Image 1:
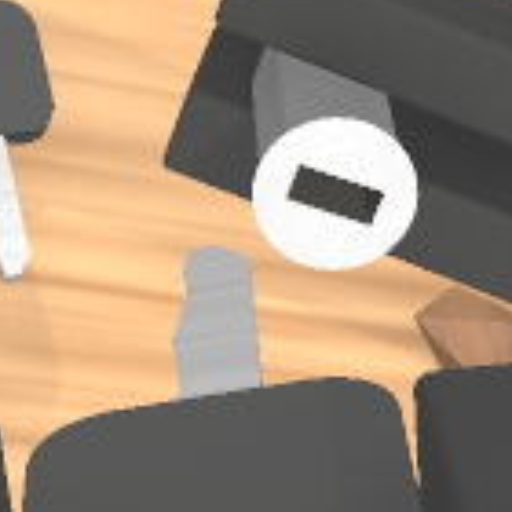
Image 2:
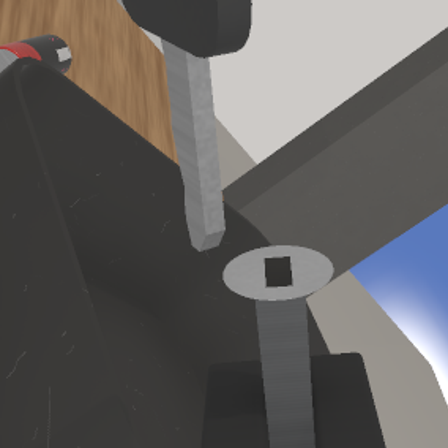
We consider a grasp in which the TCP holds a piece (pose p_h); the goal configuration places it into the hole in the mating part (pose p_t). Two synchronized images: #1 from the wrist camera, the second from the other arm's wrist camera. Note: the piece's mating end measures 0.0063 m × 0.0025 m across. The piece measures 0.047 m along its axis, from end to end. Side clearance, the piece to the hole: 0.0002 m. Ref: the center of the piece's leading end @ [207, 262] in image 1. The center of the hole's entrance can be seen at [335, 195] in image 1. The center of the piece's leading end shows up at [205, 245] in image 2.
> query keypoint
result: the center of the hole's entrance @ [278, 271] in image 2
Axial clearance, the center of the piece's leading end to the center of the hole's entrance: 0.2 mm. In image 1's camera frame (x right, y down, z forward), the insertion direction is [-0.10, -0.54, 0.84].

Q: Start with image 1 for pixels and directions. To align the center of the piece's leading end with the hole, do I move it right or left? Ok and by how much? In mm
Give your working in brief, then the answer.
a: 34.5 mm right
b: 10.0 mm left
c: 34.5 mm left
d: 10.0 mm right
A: Tip at [207, 262], hole at [335, 195]
Gap along the axis ≈ 0.2 mm
Pushed straight in, it lands at [207, 261]
Its miss has a component of 134.0 px left
Scale that way ≈ 13.38 px/mm
Offset = 134.0 / 13.38 = 10.0 mm
So: d

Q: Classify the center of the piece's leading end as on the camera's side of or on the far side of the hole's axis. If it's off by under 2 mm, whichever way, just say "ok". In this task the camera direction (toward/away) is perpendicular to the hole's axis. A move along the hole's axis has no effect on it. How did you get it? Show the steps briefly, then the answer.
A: Image 1: tip at [207, 262], hole at [335, 195]
Image 2: tip at [205, 245], hole at [278, 271]
Let g be the gap along the axis, d the offset away from image 1's camera, and s the offset to the right in image 1
s ≈ -10.0 mm
In image 1 it looks 3.4 mm out along the axis: 0.43 g + 0.9 d + 0.07 s = 3.4
In image 2 it looks 3.6 mm out along the axis: 0.87 g - 0.21 d - 0.44 s = 3.6
Solving: g = 0.2 mm, d = 4.5 mm
So: far side

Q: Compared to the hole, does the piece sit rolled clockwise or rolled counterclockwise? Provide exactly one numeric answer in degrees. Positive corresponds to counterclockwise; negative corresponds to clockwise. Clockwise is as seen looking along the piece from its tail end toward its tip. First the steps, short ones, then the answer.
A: Across its tip, its midline runs from [194, 264] to [219, 260]
Matched to the hole, that would run from [195, 258] to [219, 265]
So it's rolled about 29° counterclockwise
So: +29

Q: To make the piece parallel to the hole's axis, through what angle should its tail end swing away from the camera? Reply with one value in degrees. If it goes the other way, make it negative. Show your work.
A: Tip at [207, 262]
30 mm back along its center line: [218, 468]
If it were straight, that would be at [215, 476]
The difference has a component of 7.5 px towards the camera
At about 13.42 px/mm, that's 7.5 / 13.42 = 0.6 mm
Its tail end leans asin(0.6 / 30) = 1° that way, so its tip points away from the camera
So: +1
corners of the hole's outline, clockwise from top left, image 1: [299, 163], [385, 192], [370, 225], [285, 198]
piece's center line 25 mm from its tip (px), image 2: [180, 22]
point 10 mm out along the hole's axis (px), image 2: [271, 188]
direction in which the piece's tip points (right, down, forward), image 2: [0.00, 0.81, 0.59]
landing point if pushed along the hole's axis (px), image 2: [205, 247]
